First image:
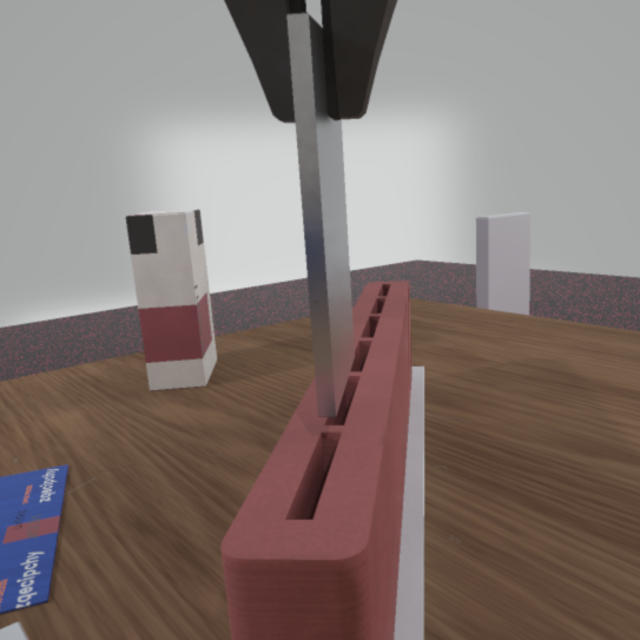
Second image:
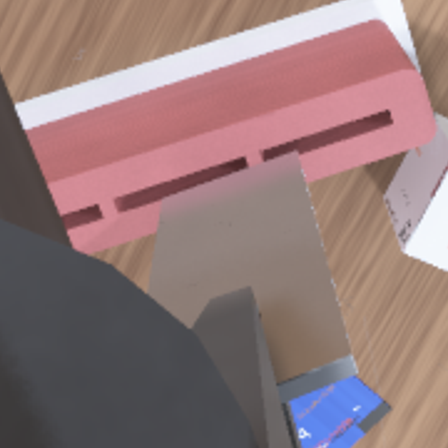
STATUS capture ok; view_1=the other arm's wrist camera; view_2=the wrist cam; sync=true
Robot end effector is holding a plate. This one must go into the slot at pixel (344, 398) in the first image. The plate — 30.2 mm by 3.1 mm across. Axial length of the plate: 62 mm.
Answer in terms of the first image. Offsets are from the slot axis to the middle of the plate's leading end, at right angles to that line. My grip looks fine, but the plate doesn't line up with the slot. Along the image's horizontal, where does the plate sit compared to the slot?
To the left of it.
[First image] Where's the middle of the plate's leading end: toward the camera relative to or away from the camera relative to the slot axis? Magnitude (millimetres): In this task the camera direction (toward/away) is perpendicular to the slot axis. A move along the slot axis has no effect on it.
toward, 12.5 mm
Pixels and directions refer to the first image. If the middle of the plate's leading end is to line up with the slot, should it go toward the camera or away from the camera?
away
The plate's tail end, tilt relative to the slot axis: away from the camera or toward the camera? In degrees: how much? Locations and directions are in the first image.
toward, 4 deg
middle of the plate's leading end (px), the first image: (338, 384)
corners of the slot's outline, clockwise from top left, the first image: (344, 376), (360, 375), (344, 425), (324, 425)
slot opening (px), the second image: (181, 184)
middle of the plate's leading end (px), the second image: (232, 179)
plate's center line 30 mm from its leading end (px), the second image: (236, 261)
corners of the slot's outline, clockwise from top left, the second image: (112, 198), (244, 155), (250, 170), (118, 213)
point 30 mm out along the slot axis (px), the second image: (163, 268)
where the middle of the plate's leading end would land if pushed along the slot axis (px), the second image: (233, 163)
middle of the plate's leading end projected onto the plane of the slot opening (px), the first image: (340, 419)
